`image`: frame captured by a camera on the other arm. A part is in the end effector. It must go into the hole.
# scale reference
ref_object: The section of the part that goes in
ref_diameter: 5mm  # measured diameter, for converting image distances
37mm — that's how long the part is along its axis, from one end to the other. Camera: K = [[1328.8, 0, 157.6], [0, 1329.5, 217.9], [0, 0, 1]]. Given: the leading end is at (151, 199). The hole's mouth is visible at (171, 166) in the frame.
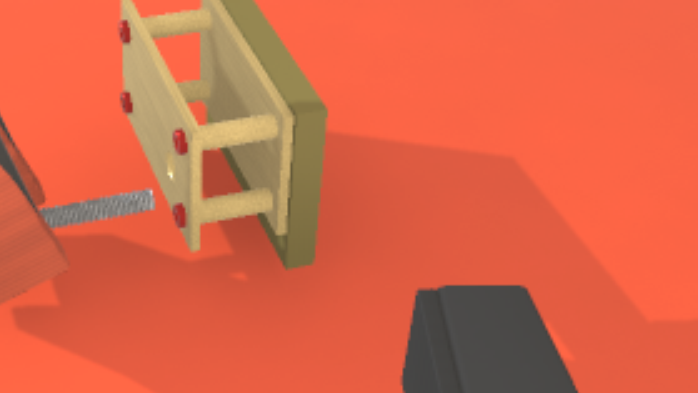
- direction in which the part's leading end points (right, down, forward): [0.96, -0.18, 0.20]
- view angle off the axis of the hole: 77°
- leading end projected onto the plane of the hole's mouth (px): (170, 195)
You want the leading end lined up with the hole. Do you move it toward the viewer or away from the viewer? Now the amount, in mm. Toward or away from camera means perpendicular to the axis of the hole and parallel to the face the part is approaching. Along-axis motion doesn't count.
Can't tell exactly from this view: somewhere between 7.0 mm toward and 4.0 mm away. I'd look again from closer, or from another side.
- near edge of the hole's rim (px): (174, 165)
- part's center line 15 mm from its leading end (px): (83, 212)
